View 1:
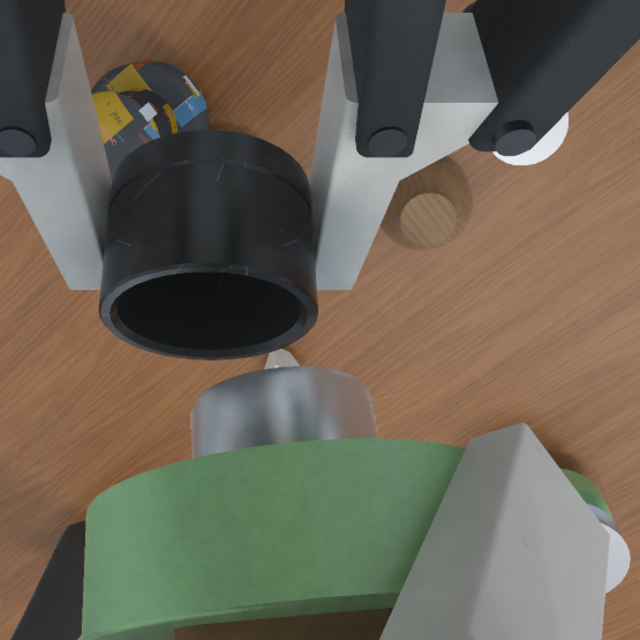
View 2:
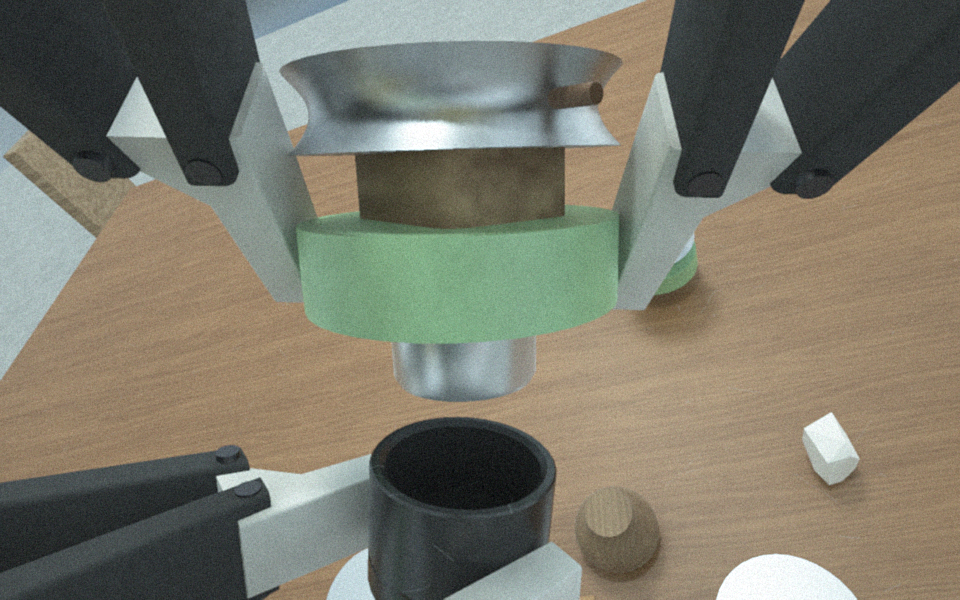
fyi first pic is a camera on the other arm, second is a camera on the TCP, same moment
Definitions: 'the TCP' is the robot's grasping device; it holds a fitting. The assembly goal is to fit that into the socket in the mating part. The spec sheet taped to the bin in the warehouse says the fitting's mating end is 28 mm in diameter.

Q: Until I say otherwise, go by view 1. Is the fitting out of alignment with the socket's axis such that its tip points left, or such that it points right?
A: left

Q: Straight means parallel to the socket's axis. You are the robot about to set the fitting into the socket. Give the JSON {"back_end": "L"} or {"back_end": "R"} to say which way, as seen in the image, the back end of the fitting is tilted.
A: {"back_end": "R"}

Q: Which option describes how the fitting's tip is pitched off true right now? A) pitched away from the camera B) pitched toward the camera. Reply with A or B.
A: A

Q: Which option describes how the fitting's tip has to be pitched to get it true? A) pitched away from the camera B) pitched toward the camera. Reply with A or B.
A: B

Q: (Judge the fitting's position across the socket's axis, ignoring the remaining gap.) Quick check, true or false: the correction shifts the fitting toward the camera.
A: True

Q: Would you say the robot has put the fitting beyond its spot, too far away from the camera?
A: Yes
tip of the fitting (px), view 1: [279, 403]
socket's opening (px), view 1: [208, 320]
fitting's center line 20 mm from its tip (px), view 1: [295, 536]
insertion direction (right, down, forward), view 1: [0.00, -0.88, 0.47]
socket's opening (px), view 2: [463, 458]
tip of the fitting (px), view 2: [465, 374]
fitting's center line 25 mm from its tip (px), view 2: [460, 249]
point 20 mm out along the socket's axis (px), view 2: [470, 354]
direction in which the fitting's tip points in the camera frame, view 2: [0.03, 0.97, 0.24]
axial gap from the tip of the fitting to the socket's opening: 11 mm
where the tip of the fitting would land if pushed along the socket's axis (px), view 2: [462, 424]
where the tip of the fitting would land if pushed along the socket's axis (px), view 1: [277, 339]

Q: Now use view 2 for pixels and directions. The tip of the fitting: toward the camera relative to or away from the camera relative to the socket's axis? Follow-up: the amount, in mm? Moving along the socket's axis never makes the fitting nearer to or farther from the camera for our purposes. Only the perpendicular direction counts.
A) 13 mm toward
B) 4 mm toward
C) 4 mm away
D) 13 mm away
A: D

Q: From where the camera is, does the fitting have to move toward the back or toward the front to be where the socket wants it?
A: front
